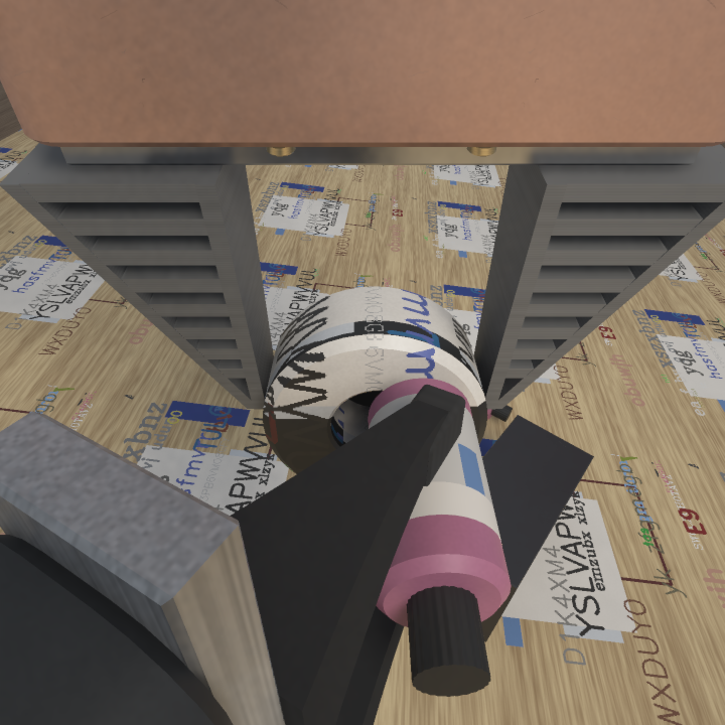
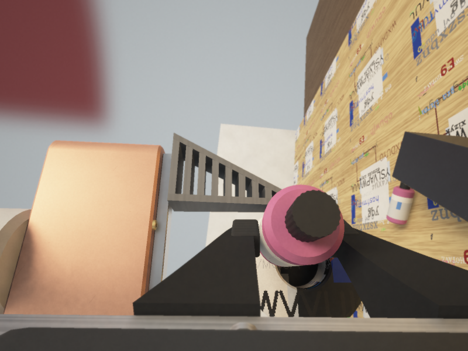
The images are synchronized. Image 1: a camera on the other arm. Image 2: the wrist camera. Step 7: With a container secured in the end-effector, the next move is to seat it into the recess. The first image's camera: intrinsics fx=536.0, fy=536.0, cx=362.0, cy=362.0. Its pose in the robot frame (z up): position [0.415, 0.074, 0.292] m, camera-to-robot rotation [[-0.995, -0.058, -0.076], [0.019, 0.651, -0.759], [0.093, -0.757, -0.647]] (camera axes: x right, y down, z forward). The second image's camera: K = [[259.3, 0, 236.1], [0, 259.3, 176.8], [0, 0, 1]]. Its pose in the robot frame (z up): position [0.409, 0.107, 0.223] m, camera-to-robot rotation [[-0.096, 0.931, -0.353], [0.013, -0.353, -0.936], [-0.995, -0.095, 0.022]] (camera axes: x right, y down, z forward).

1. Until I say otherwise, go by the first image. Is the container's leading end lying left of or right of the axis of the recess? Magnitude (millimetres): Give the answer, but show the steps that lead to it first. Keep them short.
Leading end at (418, 410), recess at (379, 429)
Gap along the axis ≈ 3.4 mm
Pushed straight in, it lands at (417, 401)
Its miss has a component of 39.7 px right
Scale that way ≈ 4.05 px/mm
Offset = 39.7 / 4.05 = 9.8 mm
=> 9.8 mm right
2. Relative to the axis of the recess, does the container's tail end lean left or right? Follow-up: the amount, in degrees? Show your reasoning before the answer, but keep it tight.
Leading end at (418, 410)
50 mm back along its center line: (444, 622)
If it were straight, that would be at (443, 620)
The difference has a component of 0.5 px right
At about 6.13 px/mm, that's 0.5 / 6.13 = 0.1 mm
Its tail end leans asin(0.1 / 50) = 0° that way
=> 0 degrees
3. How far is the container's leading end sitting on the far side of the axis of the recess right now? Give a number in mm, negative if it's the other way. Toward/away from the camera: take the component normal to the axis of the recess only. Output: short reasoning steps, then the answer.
Leading end at (418, 410), recess at (379, 429)
Gap along the axis ≈ 3.4 mm
Pushed straight in, it lands at (417, 401)
Its miss has a component of 25.8 px closer to the camera
Scale that way ≈ 2.93 px/mm
Offset = 25.8 / 2.93 = 8.8 mm
=> -8.8
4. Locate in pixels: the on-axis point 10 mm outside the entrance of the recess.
(380, 459)
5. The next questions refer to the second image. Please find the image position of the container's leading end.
(281, 239)
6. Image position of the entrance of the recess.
(303, 260)
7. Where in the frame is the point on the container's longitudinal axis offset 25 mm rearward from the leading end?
(291, 231)
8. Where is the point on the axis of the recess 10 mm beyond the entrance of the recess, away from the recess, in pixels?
(308, 259)
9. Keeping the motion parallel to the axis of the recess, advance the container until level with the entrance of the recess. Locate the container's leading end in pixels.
(281, 240)
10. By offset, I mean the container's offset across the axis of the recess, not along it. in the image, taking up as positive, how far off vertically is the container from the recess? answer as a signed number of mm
+9.0 mm
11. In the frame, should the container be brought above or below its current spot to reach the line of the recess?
Below
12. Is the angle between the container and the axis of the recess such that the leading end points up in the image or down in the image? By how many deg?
0 degrees
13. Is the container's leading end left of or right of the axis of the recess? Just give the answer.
Left
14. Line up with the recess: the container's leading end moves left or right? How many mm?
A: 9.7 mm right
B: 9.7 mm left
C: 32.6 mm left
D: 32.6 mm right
A
